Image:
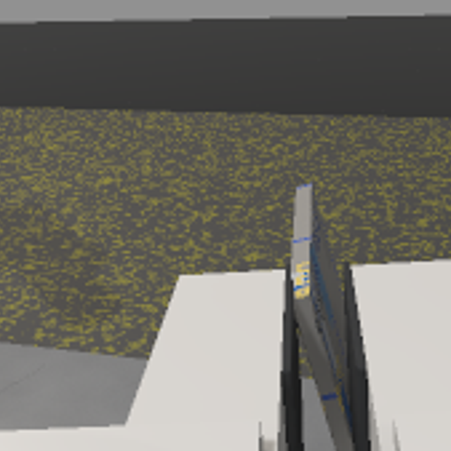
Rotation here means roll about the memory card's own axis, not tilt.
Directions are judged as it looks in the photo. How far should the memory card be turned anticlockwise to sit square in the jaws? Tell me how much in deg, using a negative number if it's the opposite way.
-11.5

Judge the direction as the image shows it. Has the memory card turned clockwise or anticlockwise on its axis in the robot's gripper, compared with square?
anticlockwise

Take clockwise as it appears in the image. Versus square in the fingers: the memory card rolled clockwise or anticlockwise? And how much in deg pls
11.5° anticlockwise
